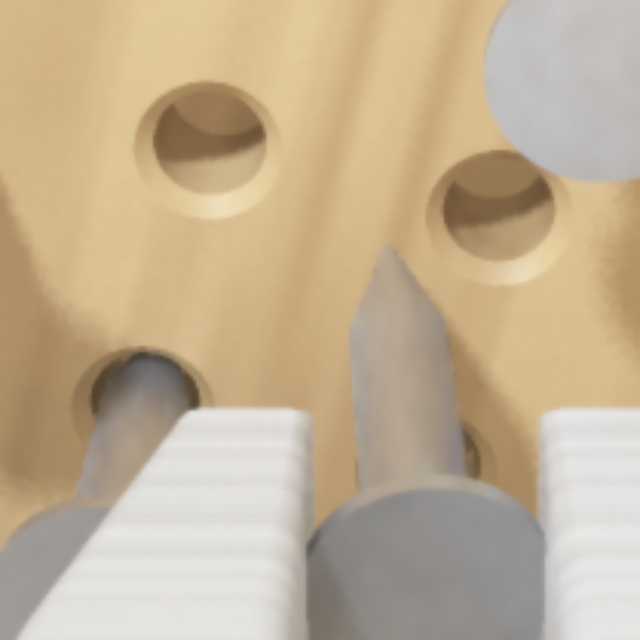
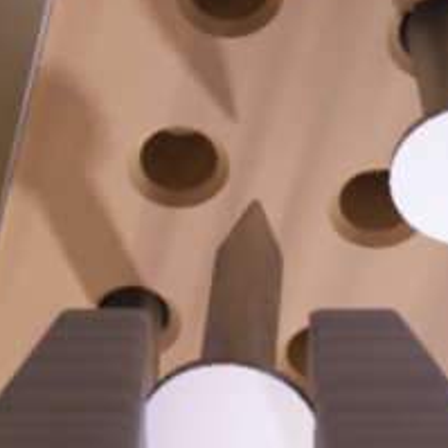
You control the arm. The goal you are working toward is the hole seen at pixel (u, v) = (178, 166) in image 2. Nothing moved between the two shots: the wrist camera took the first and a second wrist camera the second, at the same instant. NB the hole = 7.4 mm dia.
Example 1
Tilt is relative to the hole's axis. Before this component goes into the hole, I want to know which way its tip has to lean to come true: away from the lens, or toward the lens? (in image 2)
Toward the lens
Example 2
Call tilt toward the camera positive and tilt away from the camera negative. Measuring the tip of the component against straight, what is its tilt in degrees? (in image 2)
-5.3°
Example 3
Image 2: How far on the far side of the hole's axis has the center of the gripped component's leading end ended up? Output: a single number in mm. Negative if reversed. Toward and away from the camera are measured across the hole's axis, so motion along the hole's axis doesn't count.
0.2
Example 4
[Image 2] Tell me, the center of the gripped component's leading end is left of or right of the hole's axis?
Right
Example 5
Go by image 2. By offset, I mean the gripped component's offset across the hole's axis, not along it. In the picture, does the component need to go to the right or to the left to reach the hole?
It needs to go to the left.
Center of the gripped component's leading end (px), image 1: [388, 250]
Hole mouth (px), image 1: [499, 218]
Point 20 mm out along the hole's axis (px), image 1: [512, 391]
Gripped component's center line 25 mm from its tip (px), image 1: [420, 531]
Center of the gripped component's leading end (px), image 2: [256, 203]
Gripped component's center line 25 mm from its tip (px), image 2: [234, 397]
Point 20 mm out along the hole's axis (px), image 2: [170, 323]
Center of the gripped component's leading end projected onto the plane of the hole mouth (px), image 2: [255, 169]
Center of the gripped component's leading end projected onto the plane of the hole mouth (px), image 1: [389, 214]
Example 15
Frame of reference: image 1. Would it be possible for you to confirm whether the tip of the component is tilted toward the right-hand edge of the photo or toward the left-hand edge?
It is tilted toward the left-hand edge.
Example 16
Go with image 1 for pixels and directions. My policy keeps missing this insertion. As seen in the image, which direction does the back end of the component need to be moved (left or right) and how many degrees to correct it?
Left, 4.6 degrees
